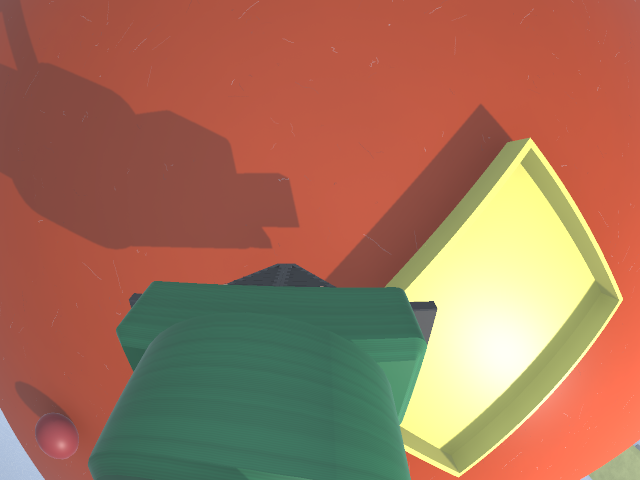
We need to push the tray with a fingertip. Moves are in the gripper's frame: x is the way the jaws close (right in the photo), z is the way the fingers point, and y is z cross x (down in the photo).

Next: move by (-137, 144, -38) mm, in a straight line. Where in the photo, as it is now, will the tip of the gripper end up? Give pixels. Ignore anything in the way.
(124, 438)

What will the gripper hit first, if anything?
Nothing
